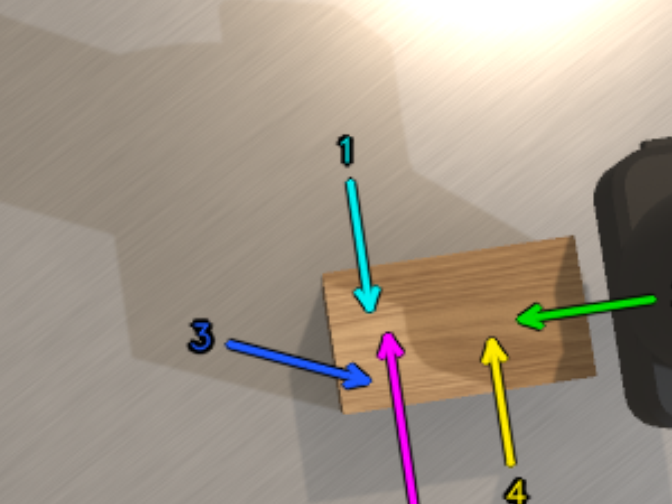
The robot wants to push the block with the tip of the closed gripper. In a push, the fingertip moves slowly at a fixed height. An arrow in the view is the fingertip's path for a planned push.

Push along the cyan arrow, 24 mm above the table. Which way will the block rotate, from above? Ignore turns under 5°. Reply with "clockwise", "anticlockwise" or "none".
anticlockwise
